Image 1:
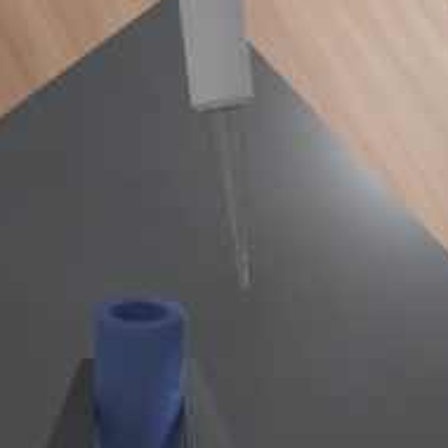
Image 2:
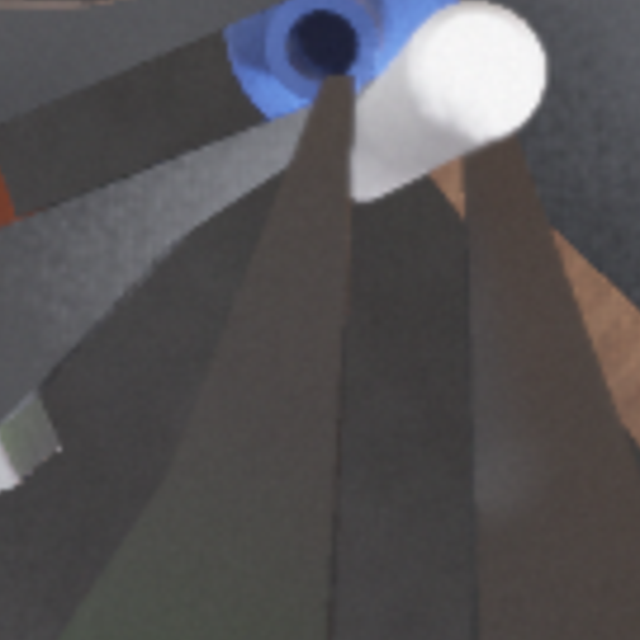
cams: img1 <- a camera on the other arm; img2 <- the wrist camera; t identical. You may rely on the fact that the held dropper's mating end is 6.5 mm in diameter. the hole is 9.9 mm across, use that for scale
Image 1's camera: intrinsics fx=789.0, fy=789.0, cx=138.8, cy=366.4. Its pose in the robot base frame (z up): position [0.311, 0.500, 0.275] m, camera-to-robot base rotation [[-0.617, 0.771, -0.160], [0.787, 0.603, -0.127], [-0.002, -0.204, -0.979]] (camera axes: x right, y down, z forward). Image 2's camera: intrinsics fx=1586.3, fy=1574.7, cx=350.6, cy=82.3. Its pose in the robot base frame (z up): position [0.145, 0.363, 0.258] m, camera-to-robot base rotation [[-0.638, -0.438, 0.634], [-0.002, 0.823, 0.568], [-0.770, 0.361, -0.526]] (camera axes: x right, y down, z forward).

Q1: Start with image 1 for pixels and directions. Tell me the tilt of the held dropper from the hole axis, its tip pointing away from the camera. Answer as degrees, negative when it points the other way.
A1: -11
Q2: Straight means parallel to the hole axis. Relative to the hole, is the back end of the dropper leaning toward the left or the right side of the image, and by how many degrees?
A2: Toward the left side, 9 degrees
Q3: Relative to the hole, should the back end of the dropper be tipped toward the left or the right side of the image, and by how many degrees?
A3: Toward the right side, 9 degrees
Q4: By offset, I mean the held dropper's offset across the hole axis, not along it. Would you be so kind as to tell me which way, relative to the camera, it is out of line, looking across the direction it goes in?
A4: Toward the camera
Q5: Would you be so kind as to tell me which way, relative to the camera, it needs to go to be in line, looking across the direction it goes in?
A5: Away from the camera
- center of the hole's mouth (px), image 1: (139, 311)
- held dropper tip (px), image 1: (243, 288)
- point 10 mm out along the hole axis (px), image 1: (139, 252)
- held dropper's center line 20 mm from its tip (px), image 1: (228, 159)
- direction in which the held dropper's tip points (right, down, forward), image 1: [0.14, 0.97, 0.20]
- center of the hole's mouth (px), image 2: (322, 46)
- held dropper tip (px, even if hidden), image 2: (341, 176)
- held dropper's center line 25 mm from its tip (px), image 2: (360, 161)
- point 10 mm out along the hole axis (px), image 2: (317, 50)
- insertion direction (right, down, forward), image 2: [0.04, -0.08, 1.00]
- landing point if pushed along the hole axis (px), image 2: (342, 171)
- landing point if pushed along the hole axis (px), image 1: (241, 320)
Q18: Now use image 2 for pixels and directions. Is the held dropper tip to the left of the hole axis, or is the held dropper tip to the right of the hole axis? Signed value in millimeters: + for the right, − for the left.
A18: 3
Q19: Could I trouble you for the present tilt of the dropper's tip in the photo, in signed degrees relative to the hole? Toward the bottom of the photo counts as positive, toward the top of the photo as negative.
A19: +12°
